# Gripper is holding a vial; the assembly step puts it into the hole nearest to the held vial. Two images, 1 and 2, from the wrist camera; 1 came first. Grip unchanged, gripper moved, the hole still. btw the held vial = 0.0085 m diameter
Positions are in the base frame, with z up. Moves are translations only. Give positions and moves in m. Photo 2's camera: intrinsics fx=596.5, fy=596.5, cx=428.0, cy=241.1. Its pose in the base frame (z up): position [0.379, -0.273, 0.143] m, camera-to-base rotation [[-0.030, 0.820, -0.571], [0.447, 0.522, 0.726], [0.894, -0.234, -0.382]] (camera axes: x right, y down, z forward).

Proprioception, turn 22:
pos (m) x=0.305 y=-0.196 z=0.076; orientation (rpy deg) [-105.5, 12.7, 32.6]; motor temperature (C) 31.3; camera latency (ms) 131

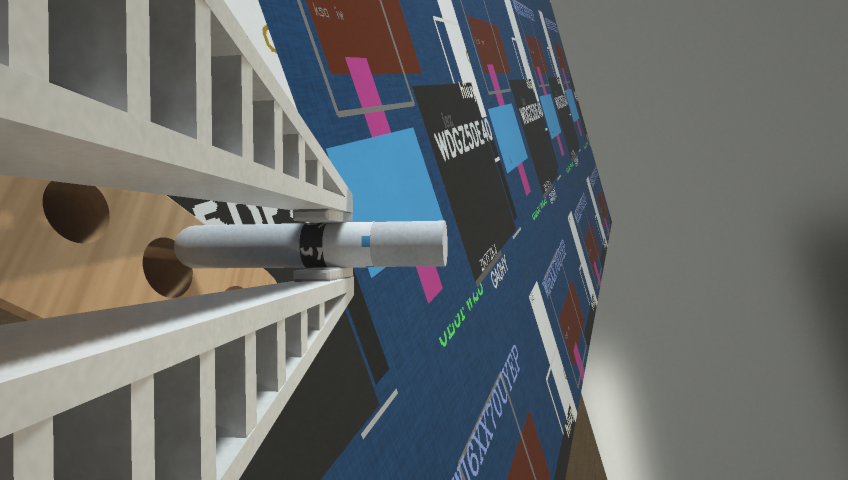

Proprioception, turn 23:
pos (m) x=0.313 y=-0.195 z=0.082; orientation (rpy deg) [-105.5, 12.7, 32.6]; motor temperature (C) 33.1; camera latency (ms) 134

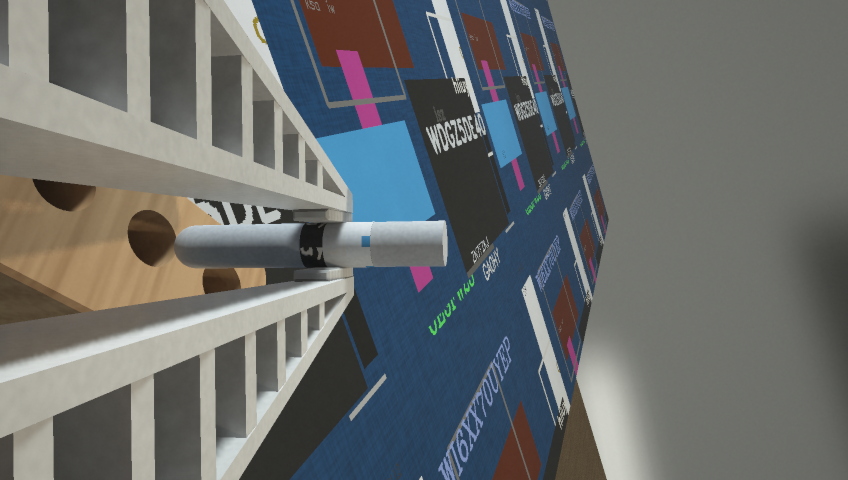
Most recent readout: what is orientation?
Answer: [-105.5, 12.7, 32.6]
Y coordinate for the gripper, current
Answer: -0.195 m
